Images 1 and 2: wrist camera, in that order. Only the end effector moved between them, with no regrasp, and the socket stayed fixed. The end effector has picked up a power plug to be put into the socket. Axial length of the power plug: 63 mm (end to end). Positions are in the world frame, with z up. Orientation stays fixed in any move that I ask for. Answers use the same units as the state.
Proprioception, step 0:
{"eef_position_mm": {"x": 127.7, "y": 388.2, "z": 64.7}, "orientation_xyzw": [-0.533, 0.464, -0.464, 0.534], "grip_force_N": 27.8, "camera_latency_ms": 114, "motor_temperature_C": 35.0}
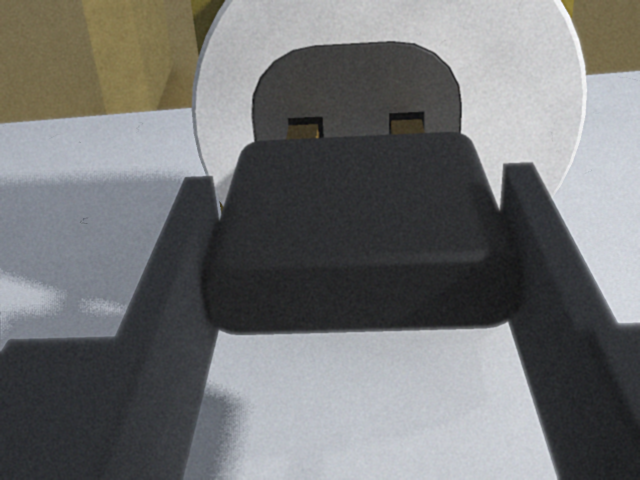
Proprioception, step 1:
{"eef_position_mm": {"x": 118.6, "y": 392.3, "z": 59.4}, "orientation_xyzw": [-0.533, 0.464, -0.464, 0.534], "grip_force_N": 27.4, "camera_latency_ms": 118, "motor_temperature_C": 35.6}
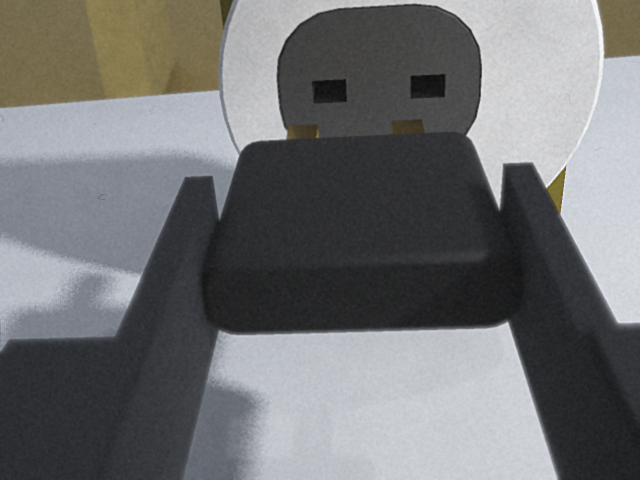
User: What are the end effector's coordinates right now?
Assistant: {"x": 118.6, "y": 392.3, "z": 59.4}

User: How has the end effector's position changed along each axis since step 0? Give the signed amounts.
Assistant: {"x": -9.1, "y": 4.1, "z": -5.3}
